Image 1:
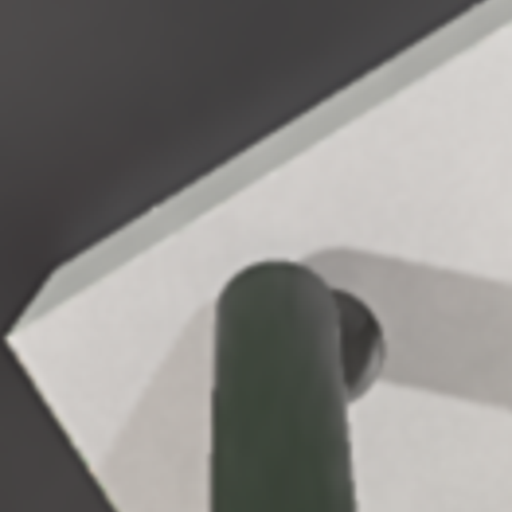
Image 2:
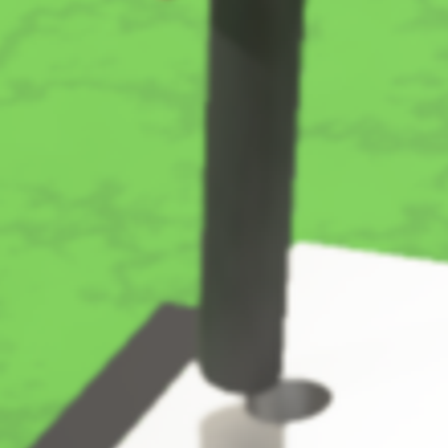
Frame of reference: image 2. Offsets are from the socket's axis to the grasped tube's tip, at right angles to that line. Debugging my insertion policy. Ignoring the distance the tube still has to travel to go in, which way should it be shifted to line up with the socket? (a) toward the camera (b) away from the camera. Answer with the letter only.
a

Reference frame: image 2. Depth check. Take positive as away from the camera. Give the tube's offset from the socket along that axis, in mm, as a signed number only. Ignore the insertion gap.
+0.9

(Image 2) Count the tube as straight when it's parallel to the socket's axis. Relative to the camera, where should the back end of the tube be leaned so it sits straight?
Away from the camera

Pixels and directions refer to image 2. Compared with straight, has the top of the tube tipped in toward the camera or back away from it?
It has tipped 12 degrees in toward the camera.

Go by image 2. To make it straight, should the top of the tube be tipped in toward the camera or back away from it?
It should be tipped 12 degrees back away from the camera.

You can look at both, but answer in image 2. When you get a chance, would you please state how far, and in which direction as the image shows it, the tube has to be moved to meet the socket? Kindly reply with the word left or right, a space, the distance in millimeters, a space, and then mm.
right 3.9 mm

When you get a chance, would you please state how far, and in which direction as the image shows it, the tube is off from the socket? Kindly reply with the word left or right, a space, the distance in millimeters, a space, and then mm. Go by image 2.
left 3.9 mm

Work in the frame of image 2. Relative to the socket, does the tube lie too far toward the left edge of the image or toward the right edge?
It lies too far toward the left edge.

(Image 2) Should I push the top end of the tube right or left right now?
Left

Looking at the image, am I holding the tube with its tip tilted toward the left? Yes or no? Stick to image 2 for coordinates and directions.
Yes

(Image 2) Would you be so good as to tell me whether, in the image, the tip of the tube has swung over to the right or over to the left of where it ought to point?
It has swung 8° over to the left.
